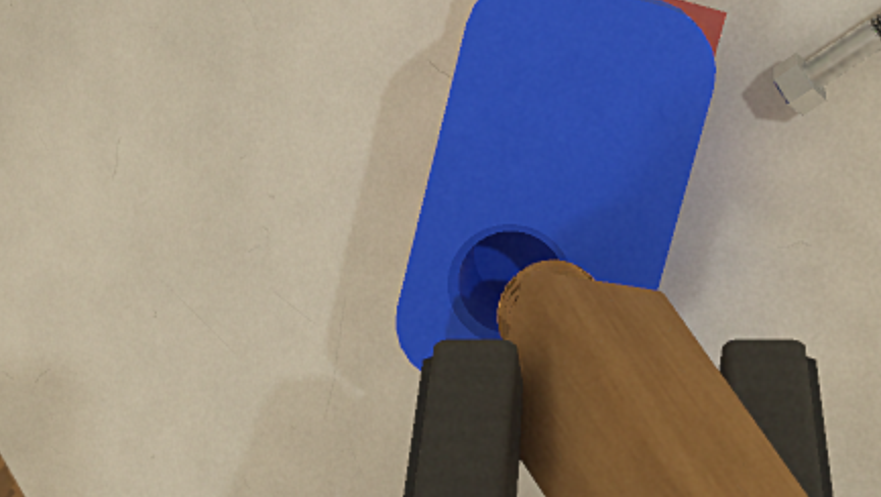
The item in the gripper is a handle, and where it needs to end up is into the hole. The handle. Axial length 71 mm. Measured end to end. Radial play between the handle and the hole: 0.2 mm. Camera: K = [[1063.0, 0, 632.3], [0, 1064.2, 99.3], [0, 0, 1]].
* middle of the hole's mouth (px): (510, 285)
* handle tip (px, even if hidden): (548, 309)
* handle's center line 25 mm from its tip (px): (595, 377)
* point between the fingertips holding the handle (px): (620, 366)
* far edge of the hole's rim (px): (496, 335)
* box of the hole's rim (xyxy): [457, 233, 563, 336]
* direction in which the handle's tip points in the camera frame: [-0.31, -0.15, 0.94]
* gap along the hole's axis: 6.5 mm
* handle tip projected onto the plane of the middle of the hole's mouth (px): (551, 295)
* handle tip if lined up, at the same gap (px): (505, 299)
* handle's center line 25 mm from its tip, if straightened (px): (532, 377)
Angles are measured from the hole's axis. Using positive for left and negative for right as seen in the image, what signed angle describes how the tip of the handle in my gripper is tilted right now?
17.4°
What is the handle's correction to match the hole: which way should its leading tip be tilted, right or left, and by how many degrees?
Right, 17.4 degrees
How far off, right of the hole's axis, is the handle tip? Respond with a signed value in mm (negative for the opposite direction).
6.5
